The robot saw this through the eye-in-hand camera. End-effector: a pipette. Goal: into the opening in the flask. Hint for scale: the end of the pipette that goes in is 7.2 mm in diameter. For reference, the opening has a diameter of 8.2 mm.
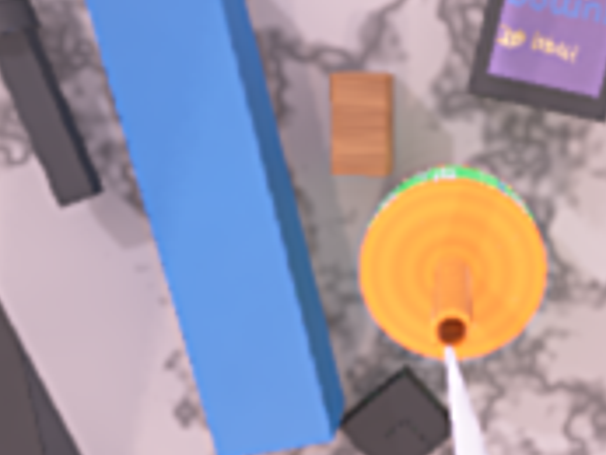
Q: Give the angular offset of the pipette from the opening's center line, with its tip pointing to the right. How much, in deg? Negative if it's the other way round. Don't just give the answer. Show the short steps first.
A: Tip at (448,350)
30 mm back along its center line: (463,416)
If it were straight, that would be at (448,399)
The difference has a component of 15.6 px to the right
At about 4.82 px/mm, that's 15.6 / 4.82 = 3.2 mm
Its back end leans asin(3.2 / 30) = 6° that way, so its tip points to the left
Answer: -6
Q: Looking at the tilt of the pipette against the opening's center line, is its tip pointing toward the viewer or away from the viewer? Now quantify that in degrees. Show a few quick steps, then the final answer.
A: If it were straight, the pipette would be seen about 20° from end-on
It's seen about 28° from end-on
Its back end leans 28 - 20 = 8° away from the viewer, so its tip points toward the viewer
Answer: 8° toward
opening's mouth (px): (452,331)
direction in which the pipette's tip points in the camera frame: [-0.05, -0.36, 0.93]
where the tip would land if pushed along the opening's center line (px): (449,337)
